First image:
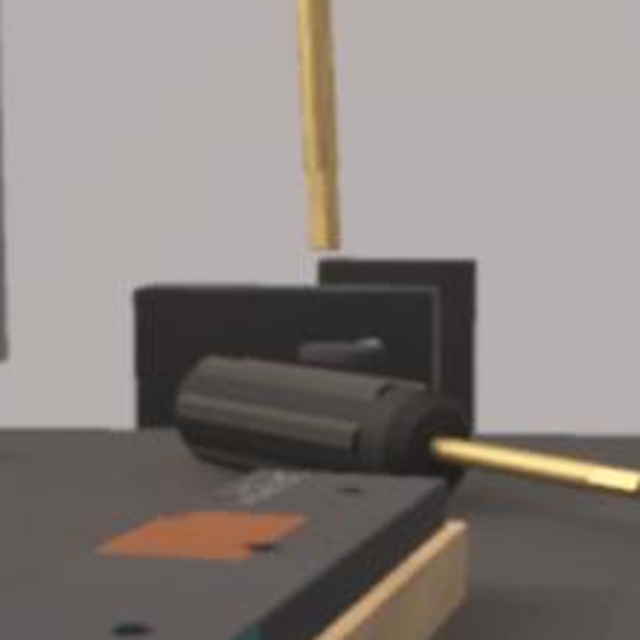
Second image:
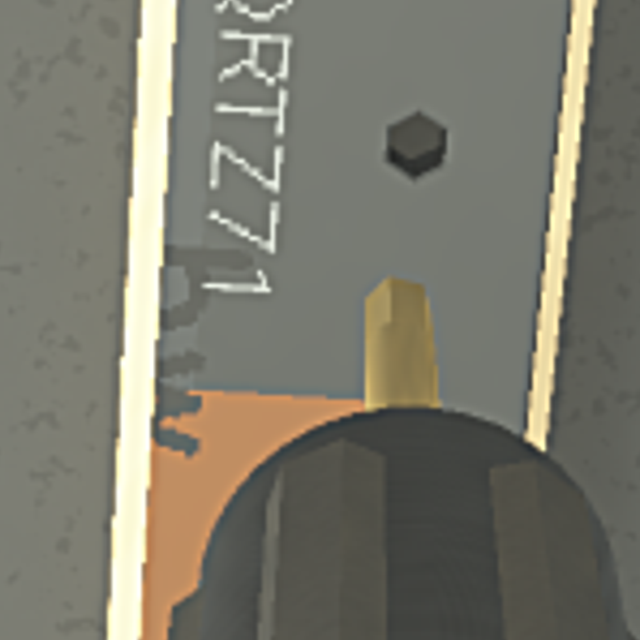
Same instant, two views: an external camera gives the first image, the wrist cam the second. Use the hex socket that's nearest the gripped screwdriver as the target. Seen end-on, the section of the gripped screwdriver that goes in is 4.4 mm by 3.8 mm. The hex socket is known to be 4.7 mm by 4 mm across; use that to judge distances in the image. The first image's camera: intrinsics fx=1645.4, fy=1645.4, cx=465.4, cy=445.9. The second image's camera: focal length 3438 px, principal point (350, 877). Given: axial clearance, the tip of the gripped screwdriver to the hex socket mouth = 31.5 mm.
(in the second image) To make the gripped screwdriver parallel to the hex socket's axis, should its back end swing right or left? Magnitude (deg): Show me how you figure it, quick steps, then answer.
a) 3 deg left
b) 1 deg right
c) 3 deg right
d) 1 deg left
Tip at (398, 307)
50 mm back along its center line: (407, 600)
If it were straight, that would be at (457, 604)
The difference has a component of 47.6 px left
At about 20.04 px/mm, that's 47.6 / 20.04 = 2.4 mm
Its back end leans asin(2.4 / 50) = 3° that way, so its tip points right
Final answer: c

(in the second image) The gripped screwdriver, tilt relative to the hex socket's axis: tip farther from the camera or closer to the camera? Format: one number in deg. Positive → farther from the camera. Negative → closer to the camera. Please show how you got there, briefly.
If it were straight, the gripped screwdriver would be seen about 17° from end-on
It's seen about 17° from end-on
Its back end leans 17 - 17 = 0°
Final answer: 0

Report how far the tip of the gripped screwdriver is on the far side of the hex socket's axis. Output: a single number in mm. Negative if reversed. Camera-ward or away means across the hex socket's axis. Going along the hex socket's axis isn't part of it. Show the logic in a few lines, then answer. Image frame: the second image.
The second image: tip at (398, 307), hex socket at (418, 146)
The first image: tip at (325, 250), hex socket at (353, 490)
Let g be the gap along the axis, d the offset away from the second image's camera, and s the offset to the right in the second image
s ≈ -3.6 mm
In the second image it looks 9.3 mm out along the axis: 0.26 g + 0.97 d + 0.03 s = 9.3
In the first image it looks 30.7 mm out along the axis: 0.98 g - 0.18 d = 30.7
Solving: g = 31.6 mm, d = 1.2 mm
Final answer: 1.2

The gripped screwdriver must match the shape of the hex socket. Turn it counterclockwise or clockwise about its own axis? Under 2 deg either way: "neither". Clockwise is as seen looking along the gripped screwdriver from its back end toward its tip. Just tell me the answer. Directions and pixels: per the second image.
Clockwise
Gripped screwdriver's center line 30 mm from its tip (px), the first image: (313, 9)
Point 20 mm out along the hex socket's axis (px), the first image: (353, 338)
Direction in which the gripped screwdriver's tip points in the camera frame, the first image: [0.04, 0.99, 0.14]
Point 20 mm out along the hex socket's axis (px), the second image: (437, 223)
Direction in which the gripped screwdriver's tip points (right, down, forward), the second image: [0.00, -0.44, 0.90]
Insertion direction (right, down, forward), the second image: [-0.05, -0.44, 0.89]
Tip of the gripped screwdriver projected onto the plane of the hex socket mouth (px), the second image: (372, 176)
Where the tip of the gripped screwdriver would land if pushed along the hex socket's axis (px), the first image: (326, 492)

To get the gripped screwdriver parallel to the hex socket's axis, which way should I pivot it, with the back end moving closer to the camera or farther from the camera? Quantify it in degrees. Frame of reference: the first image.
Closer, 1 deg
